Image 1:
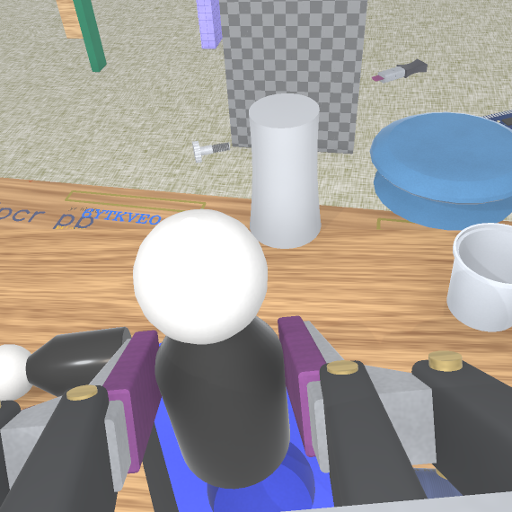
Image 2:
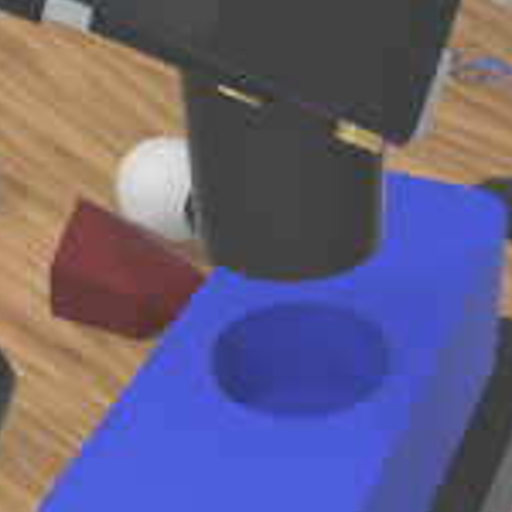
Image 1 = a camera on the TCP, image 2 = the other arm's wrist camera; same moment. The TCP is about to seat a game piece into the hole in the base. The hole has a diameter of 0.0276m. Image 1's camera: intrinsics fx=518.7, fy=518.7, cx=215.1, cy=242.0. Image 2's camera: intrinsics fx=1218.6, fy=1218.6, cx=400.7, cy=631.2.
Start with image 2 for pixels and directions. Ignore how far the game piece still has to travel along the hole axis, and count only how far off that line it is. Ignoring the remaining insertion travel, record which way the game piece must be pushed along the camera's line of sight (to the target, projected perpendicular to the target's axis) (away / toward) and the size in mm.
Toward, 7.4 mm
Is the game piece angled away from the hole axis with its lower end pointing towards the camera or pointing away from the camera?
towards
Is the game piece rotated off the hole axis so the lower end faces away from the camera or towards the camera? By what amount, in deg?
4° towards
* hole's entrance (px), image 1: [260, 483]
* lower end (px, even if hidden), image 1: [234, 434]
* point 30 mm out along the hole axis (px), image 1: [254, 425]
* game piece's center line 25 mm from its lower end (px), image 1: [221, 371]
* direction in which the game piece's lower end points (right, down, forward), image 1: [0.14, 0.77, 0.62]
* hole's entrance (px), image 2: [301, 357]
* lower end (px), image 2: [291, 234]
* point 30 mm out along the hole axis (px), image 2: [289, 174]
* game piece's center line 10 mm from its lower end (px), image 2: [287, 167]
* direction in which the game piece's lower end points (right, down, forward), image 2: [-0.02, 0.68, 0.73]
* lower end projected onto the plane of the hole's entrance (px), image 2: [297, 326]
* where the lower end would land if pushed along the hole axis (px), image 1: [239, 464]
